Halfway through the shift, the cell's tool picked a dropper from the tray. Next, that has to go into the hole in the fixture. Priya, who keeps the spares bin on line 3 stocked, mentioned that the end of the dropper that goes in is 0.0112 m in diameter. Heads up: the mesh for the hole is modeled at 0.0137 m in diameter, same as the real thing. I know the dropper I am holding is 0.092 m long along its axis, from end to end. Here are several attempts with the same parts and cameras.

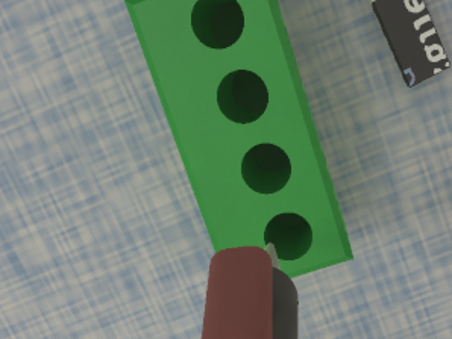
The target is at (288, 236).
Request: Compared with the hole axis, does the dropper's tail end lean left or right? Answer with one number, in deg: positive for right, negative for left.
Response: 0.0

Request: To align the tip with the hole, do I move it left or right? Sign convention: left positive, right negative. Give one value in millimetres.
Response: -5

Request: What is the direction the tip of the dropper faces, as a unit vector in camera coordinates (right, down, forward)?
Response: [0.01, -0.35, 0.94]

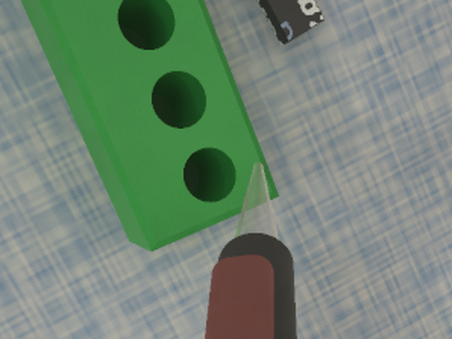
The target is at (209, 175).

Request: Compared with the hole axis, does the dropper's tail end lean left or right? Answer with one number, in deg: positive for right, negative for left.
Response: -14.8

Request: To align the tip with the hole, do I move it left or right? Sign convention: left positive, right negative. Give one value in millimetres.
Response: 11

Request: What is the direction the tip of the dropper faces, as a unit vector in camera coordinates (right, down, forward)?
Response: [-0.02, -0.60, 0.80]

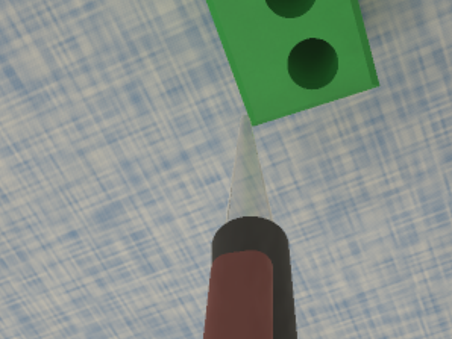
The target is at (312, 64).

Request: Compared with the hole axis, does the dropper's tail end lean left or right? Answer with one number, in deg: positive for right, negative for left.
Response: 1.6

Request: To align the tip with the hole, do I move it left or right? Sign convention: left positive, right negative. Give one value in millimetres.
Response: -18

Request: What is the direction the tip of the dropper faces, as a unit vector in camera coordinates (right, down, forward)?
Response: [-0.06, -0.72, 0.69]

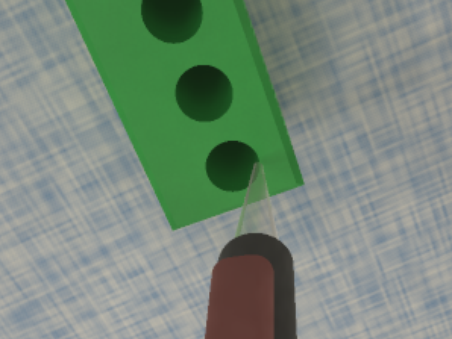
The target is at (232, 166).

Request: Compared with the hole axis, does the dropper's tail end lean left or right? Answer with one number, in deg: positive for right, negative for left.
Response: -5.6

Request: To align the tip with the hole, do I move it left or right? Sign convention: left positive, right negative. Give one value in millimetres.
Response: 6

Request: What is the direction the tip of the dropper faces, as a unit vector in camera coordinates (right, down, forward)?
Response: [-0.02, -0.60, 0.80]

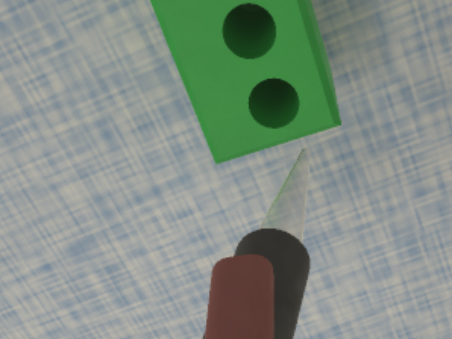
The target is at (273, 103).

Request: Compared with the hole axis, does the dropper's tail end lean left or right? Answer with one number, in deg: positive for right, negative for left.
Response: -10.1

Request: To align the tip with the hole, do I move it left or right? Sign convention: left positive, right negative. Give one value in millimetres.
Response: 8

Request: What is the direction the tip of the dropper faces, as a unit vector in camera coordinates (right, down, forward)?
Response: [0.15, -0.64, 0.76]

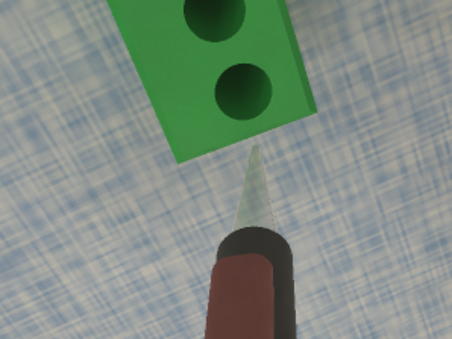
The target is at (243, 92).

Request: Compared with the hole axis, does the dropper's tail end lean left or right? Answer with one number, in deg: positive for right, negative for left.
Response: -9.0

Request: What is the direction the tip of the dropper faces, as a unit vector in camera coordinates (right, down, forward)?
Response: [-0.03, -0.65, 0.76]

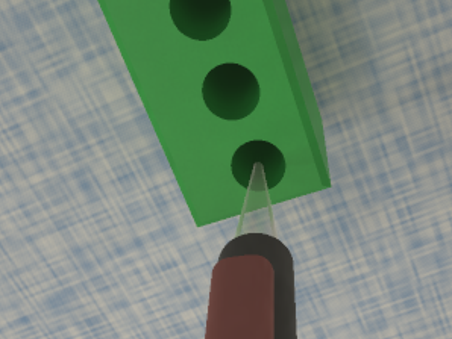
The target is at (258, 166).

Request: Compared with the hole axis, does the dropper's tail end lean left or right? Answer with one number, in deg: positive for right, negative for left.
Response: 0.0

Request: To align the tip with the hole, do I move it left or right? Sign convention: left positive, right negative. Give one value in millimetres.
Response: 0

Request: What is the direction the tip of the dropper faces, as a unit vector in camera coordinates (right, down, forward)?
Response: [-0.02, -0.60, 0.80]
